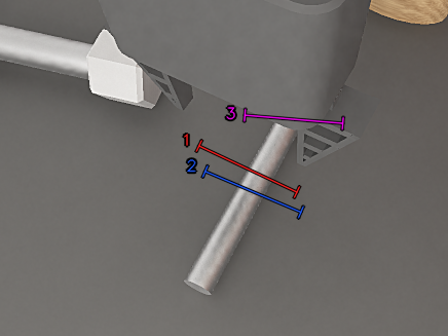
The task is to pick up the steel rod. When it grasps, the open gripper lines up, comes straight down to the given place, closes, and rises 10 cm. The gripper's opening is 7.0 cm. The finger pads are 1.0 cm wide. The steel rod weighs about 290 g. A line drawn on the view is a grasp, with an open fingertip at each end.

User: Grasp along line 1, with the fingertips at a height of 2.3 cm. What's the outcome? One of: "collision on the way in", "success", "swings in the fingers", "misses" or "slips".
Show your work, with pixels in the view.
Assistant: Open fingertips: (199, 145) and (296, 192)
Way in: clear.
Between the pads: nothing. They close 0.6 cm short of it.
Answer: misses
